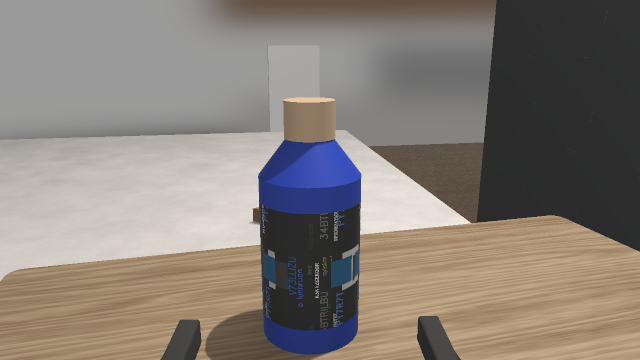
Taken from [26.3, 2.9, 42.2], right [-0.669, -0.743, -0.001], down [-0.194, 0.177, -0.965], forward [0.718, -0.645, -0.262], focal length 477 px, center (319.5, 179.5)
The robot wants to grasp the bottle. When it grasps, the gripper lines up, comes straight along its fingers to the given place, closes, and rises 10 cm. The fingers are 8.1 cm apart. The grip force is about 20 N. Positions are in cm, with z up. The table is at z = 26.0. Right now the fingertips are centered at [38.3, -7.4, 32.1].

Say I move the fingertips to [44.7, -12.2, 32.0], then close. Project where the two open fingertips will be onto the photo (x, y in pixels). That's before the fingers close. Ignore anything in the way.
[224, 246] and [375, 245]

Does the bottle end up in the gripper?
No

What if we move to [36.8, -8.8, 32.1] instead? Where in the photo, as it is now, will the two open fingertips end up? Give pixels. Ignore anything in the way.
[254, 332] and [471, 329]

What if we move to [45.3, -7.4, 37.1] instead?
[117, 167] and [297, 166]

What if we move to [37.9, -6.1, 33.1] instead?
[170, 324] and [404, 321]
